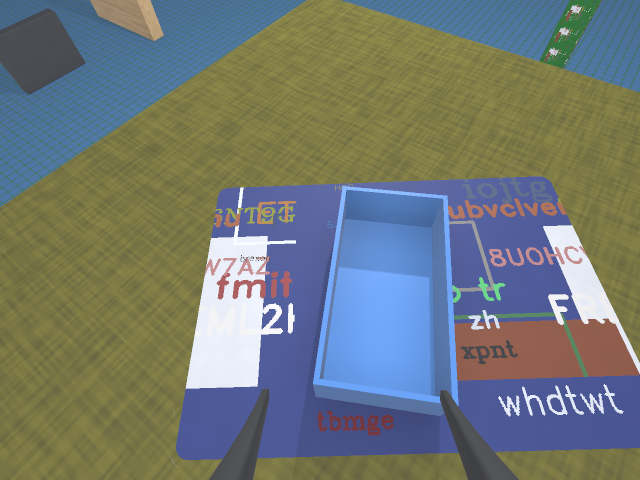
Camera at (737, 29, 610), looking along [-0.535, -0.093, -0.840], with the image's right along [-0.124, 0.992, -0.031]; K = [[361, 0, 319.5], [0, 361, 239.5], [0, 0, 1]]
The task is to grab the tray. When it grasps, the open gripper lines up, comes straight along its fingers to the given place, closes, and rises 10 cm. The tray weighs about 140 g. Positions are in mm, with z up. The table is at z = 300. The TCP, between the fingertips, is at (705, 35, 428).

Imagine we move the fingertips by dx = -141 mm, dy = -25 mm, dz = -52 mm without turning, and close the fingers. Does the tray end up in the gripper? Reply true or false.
false

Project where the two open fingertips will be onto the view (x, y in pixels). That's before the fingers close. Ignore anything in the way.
(283, 216) and (382, 215)

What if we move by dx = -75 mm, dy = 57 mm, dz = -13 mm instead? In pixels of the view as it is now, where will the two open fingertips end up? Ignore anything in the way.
(389, 277) and (525, 276)

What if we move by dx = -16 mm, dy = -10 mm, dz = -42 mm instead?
(269, 375) and (403, 376)
